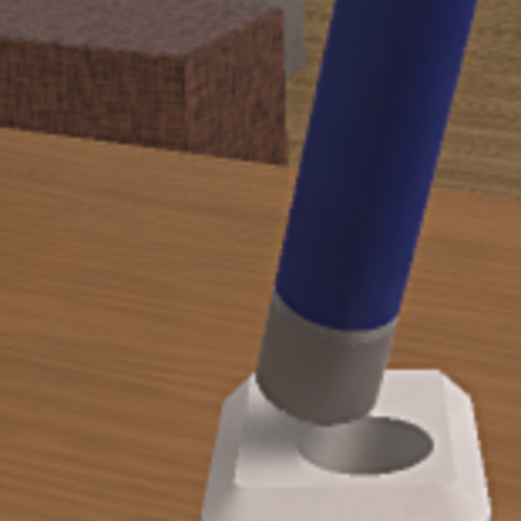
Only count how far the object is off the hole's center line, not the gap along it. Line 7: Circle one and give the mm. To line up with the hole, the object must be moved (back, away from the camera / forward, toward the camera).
Forward, toward the camera, 2 mm

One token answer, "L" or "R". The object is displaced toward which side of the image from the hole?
L

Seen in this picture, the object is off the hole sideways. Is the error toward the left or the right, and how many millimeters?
Toward the left, 4 mm

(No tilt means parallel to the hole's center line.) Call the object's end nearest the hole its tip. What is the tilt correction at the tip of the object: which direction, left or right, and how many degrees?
Right, 12°

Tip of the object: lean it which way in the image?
Right

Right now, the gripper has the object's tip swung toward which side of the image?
Left

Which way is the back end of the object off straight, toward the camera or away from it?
Toward the camera, by 14°.

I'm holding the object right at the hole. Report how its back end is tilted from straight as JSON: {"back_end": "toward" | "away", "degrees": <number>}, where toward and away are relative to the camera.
{"back_end": "toward", "degrees": 14}
